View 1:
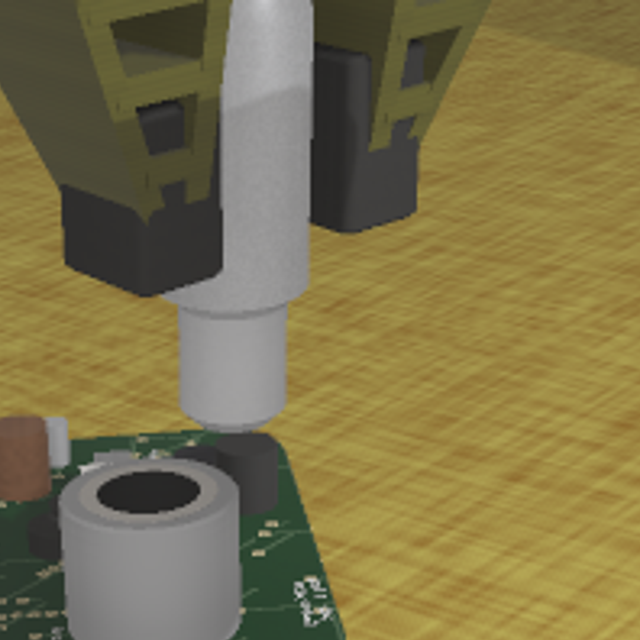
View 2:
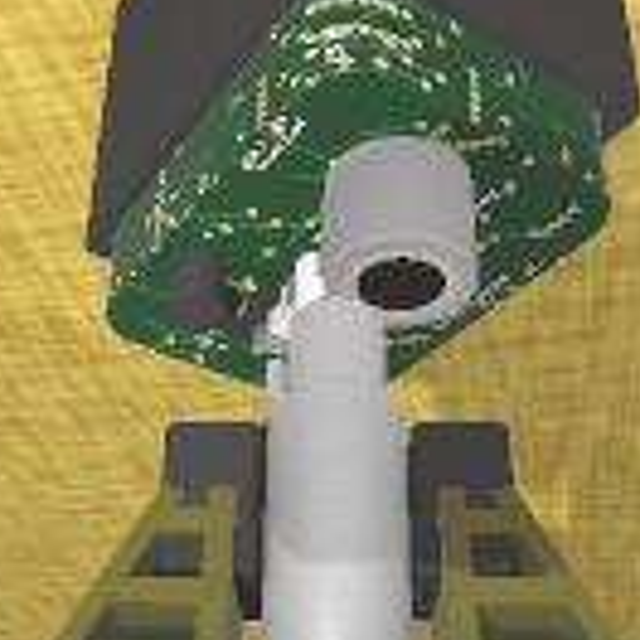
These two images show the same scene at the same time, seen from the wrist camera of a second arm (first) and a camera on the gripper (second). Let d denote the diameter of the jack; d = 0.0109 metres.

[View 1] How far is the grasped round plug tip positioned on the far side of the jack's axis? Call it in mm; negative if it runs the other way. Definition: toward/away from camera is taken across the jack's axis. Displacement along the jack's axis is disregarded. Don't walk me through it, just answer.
+1

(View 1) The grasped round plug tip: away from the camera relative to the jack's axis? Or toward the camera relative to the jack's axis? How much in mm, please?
away, 1 mm
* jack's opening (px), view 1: [148, 492]
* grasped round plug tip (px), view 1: [232, 418]
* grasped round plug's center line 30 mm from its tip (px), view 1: [232, 118]
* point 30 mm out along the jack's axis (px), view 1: [135, 203]
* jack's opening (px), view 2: [400, 285]
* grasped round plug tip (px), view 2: [336, 313]
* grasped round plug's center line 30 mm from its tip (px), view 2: [336, 556]
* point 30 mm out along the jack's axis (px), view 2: [407, 512]
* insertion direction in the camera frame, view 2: [0.01, -0.88, 0.47]
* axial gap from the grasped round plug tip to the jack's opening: 7 mm
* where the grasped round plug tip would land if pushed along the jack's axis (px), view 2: [336, 261]
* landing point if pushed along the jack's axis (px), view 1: [233, 484]

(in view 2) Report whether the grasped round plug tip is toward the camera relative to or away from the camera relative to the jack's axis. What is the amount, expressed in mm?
toward, 5 mm

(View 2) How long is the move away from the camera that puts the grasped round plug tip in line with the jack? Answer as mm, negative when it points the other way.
+5
